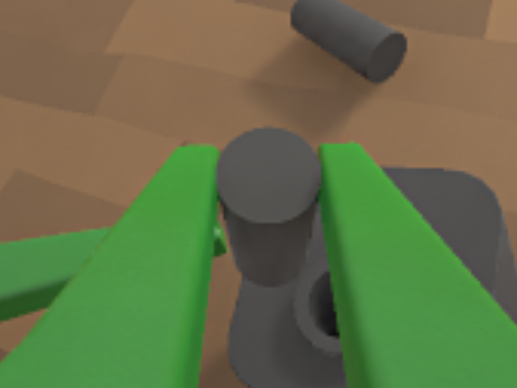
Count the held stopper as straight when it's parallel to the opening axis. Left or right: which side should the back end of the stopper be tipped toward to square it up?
Left
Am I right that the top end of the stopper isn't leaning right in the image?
No
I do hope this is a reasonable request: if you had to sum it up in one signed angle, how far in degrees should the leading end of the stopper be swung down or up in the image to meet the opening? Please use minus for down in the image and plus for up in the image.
-5°
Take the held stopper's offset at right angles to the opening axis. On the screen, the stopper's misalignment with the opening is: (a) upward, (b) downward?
(a) upward
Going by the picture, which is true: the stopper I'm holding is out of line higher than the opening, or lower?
higher
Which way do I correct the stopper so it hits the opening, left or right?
right
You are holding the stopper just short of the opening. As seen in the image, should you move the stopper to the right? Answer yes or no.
Yes
